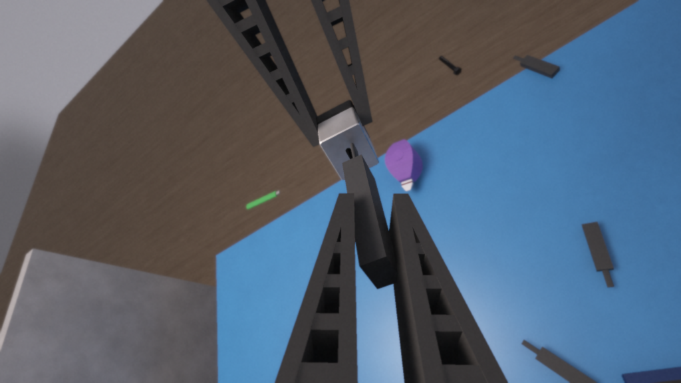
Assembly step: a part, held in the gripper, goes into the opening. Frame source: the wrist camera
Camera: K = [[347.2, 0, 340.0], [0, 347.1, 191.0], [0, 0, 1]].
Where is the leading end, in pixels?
(353, 147)

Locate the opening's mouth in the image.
(350, 153)

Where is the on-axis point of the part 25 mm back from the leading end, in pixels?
(364, 194)

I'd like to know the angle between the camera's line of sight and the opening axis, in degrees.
31

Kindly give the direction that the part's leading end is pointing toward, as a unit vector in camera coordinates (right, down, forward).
[-0.10, -0.66, 0.74]

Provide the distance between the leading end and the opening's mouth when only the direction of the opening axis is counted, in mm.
1.9

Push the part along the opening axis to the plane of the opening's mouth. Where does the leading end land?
(353, 144)

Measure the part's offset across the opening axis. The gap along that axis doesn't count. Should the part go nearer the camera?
No

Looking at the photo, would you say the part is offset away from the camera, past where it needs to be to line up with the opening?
No

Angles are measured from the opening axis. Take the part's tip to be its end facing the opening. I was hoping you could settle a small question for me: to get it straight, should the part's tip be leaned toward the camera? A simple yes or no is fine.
No

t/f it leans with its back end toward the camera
false

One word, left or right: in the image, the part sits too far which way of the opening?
right

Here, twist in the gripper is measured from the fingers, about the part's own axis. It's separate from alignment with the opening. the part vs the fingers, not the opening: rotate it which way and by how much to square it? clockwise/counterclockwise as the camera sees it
clockwise, 25°

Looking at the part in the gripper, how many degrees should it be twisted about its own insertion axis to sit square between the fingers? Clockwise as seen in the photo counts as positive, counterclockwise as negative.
25°

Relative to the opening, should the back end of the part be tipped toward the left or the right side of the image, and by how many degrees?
Toward the right side, 2 degrees

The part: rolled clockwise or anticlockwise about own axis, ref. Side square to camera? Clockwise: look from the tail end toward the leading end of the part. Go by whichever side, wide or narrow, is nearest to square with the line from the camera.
Anticlockwise
